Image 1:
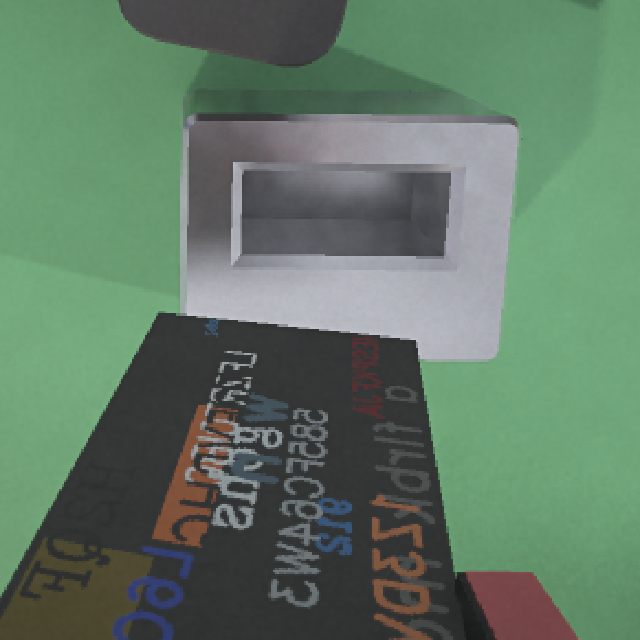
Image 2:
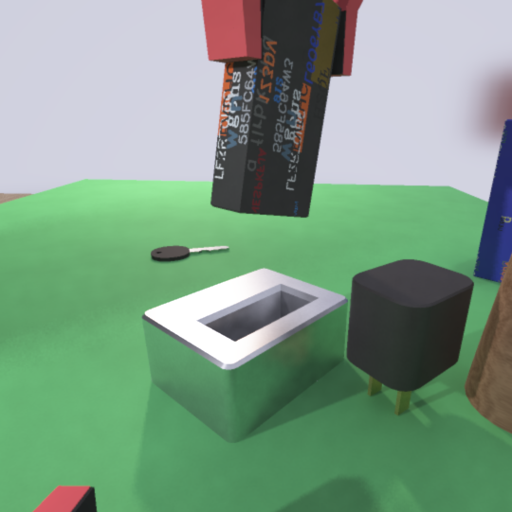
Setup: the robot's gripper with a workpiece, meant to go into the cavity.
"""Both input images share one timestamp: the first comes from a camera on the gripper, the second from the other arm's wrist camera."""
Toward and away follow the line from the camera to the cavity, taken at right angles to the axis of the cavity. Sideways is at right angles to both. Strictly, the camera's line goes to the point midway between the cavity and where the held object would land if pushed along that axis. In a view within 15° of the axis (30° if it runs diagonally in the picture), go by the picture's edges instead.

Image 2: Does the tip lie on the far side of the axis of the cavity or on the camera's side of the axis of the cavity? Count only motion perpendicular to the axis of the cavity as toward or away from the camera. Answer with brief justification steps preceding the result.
Image 2: tip at (262, 212), cavity at (261, 308)
Image 1: tip at (281, 371), cavity at (346, 217)
Let g be the gap along the axis, d the offset away from image 2's camera, and s the offset to the right in image 2
s ≈ 1.2 mm
In image 2 it looks 38.1 mm out along the axis: 0.89 g + 0.46 d = 38.1
In image 1 it looks -21.6 mm across the axis (right is positive): -0.98 d - 0.2 s = -21.6
Solving: g = 31.5 mm, d = 21.8 mm
Answer: Far side
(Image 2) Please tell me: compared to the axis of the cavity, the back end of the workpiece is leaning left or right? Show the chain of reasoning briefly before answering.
Tip at (262, 212)
50 mm back along its center line: (280, 78)
If it were straight, that would be at (260, 71)
The difference has a component of 21.0 px right
At about 2.79 px/mm, that's 21.0 / 2.79 = 7.5 mm
Its back end leans asin(7.5 / 50) = 9° that way, so its tip points left
Answer: Right
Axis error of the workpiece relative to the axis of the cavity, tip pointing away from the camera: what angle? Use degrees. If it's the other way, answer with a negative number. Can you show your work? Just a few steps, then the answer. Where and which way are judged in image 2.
If it were straight, the workpiece would be seen about 77° from end-on
It's seen about 86° from end-on
Its back end leans 86 - 77 = 9° away from the camera, so its tip points towards the camera
Answer: -9
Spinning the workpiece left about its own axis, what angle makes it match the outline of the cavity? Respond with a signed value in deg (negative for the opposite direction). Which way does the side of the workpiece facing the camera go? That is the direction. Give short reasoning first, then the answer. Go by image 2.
Across its tip, its midline runs from (250, 209) to (276, 215)
Matched to the cavity, that would run from (250, 209) to (276, 215)
So it's rolled about 0°
Answer: 0
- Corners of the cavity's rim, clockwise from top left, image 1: (243, 172), (454, 175), (448, 261), (241, 258)
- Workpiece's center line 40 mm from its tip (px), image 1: (248, 557)
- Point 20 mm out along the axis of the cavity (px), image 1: (371, 255)
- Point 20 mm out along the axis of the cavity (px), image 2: (260, 258)
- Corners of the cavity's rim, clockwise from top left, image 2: (203, 320), (280, 286), (312, 298), (235, 337)
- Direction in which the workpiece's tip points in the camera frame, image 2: [-0.16, 0.96, 0.21]
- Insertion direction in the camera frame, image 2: [-0.03, 0.93, 0.37]
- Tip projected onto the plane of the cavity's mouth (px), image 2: (263, 284)
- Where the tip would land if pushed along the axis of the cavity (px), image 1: (260, 289)
